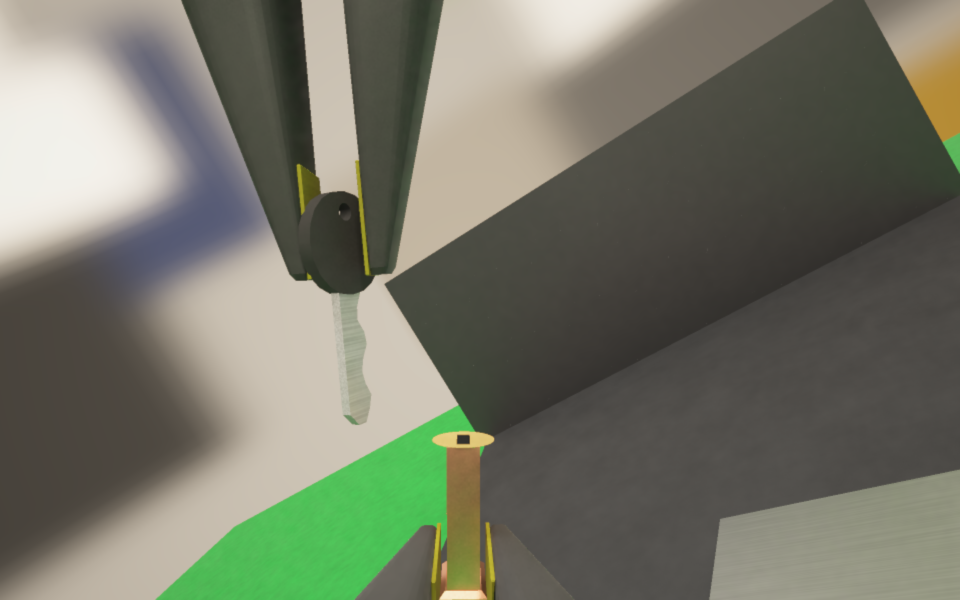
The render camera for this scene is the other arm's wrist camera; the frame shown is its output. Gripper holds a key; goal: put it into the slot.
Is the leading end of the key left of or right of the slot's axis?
left

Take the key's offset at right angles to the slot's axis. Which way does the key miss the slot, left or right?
left

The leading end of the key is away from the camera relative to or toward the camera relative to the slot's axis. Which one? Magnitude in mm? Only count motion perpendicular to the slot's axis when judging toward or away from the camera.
away, 6 mm

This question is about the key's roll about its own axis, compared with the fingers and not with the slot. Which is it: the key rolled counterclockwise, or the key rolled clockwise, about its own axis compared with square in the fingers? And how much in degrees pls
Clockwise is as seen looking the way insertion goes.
clockwise, 29 degrees

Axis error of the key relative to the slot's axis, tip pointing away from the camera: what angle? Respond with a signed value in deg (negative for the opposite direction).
2

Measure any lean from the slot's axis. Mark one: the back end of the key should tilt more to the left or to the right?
right

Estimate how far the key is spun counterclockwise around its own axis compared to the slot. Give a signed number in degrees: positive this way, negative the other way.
-29
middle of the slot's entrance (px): x=463, y=439
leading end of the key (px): x=359, y=423
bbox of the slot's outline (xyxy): [456, 434, 470, 444]
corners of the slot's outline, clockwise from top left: x=456, y=434, x=469, y=434, x=470, y=444, x=456, y=444
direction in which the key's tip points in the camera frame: [0.08, 1.00, 0.05]
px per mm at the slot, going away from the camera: 1.2
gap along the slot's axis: 3 mm
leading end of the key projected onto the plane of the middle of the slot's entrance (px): x=359, y=436
